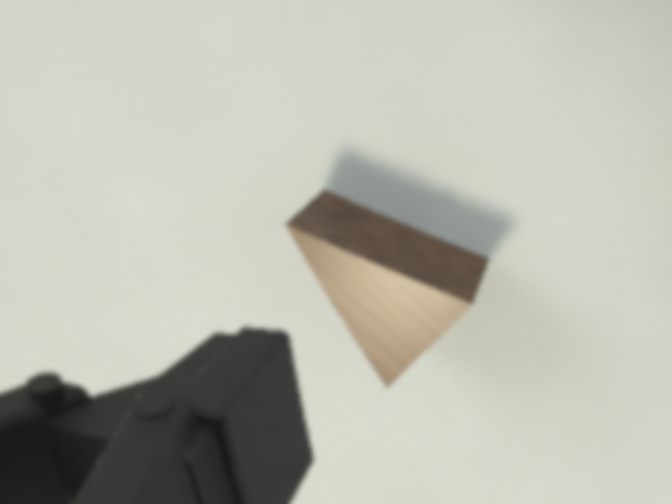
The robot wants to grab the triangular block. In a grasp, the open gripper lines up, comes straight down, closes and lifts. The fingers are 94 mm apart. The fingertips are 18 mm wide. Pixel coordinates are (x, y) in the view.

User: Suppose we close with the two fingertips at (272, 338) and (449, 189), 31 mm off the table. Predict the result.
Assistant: It's held firmly, and lifts cleanly.
